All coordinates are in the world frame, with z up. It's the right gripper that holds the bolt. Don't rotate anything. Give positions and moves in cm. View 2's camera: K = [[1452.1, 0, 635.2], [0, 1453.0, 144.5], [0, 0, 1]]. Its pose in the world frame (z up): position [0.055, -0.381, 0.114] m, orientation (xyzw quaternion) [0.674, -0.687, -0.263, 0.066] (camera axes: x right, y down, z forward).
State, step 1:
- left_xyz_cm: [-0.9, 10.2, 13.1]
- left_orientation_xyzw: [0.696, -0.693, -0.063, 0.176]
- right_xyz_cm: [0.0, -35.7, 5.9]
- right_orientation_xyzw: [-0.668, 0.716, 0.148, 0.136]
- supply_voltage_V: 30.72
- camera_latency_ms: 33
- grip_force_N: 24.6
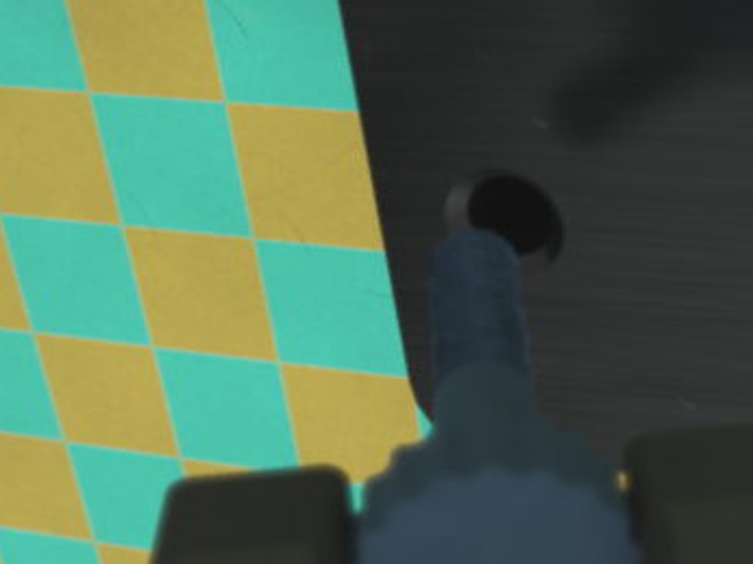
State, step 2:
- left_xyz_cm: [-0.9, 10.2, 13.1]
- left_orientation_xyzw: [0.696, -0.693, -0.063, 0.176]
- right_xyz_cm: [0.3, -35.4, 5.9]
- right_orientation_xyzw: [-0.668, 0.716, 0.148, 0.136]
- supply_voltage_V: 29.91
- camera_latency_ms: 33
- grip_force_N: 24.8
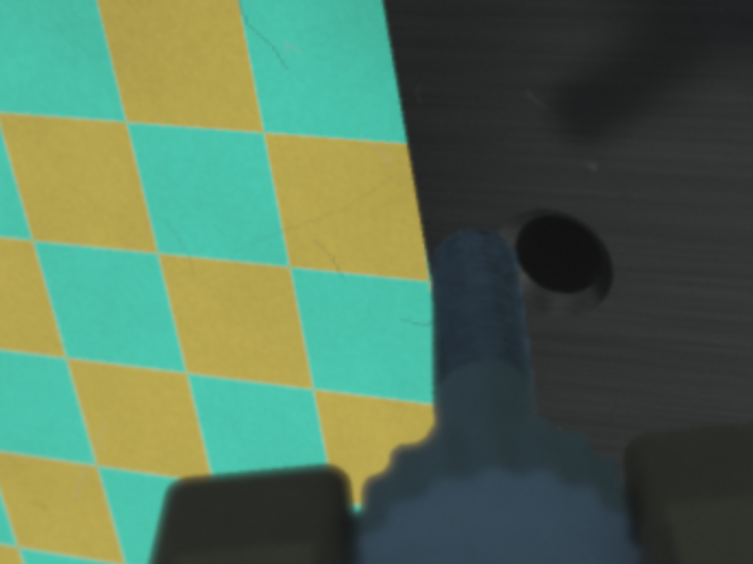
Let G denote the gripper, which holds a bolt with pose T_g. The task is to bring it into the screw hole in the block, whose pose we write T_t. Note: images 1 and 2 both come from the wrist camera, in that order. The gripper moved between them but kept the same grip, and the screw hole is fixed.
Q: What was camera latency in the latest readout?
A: 33 ms

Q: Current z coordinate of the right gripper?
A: 5.9 cm

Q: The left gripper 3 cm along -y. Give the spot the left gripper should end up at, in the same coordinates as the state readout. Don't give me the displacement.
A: [-0.9, 7.2, 13.1]

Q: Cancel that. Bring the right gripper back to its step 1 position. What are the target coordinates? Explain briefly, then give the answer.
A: Now at [0.3, -35.4, 5.9]
Move by [-0.3, -0.3, 0.0]
x: 0.3 - 0.3 = 0.0
y: -35.4 - 0.3 = -35.7
z: 5.9 + 0.0 = 5.9
Answer: [0.0, -35.7, 5.9]
